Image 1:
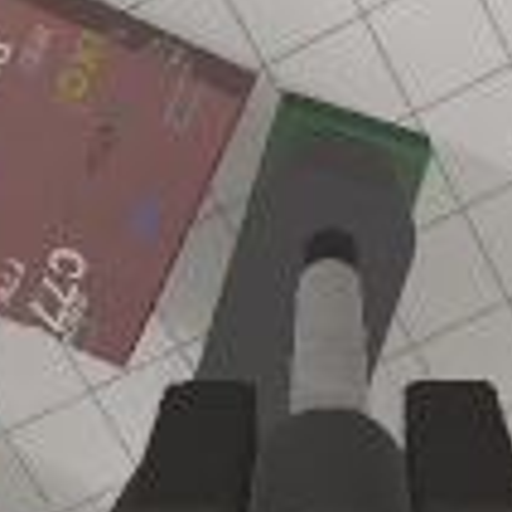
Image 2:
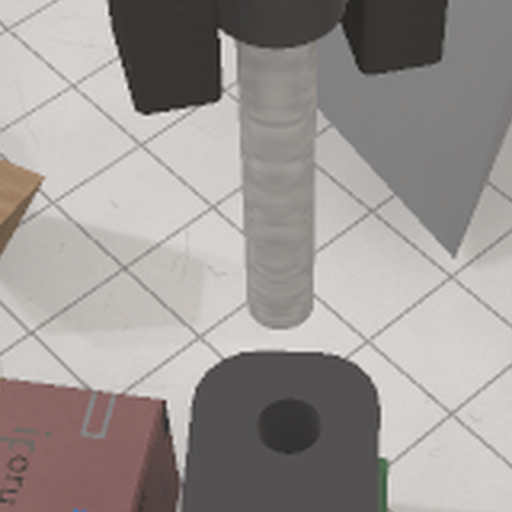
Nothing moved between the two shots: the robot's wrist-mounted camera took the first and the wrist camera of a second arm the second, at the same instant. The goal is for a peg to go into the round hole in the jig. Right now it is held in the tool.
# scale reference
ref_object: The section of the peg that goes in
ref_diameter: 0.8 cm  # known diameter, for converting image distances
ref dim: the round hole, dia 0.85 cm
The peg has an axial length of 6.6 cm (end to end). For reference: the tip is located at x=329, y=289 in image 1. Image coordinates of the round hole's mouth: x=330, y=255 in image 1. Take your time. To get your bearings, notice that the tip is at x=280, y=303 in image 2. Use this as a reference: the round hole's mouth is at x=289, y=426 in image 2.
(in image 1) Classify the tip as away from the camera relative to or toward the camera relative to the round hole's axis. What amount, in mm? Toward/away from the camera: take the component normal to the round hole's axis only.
3.1 mm toward

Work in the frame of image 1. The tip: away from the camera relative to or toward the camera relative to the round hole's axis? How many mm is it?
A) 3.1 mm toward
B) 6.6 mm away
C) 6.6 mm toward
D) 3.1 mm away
A

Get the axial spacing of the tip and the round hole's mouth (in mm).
22.7

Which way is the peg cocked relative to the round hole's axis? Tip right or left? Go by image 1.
left

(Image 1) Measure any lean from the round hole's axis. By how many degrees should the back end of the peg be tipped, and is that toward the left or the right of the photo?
1.9°, toward the left.

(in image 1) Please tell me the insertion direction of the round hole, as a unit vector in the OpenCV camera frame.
[0.03, -0.25, 0.97]

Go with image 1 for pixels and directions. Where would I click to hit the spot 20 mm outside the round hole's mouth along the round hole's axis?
x=325, y=304

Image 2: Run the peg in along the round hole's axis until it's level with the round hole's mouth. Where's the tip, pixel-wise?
x=287, y=405

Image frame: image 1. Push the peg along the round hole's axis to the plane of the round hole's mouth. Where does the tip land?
x=334, y=235

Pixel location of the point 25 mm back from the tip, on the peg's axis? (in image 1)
x=329, y=369

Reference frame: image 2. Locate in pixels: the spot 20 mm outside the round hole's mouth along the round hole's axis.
x=283, y=337

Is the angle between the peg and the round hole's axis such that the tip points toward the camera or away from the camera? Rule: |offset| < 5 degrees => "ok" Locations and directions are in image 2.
ok
